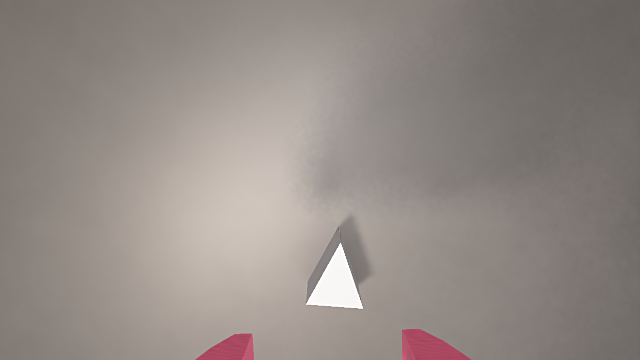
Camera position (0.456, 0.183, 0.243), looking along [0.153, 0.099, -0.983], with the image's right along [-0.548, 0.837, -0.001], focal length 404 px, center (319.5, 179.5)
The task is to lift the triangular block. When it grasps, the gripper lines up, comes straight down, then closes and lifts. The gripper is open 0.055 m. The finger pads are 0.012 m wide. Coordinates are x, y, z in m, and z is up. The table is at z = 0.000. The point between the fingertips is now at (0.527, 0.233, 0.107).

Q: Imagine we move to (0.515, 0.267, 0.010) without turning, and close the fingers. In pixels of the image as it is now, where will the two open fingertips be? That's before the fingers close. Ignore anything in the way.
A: (336, 266) and (427, 263)

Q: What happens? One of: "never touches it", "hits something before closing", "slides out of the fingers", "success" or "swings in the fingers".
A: hits something before closing

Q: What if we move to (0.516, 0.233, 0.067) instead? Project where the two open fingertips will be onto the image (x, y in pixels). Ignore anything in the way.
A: (279, 277) and (398, 274)

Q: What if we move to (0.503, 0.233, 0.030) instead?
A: (299, 229) and (400, 227)

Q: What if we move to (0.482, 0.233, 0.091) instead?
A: (319, 235) and (459, 231)
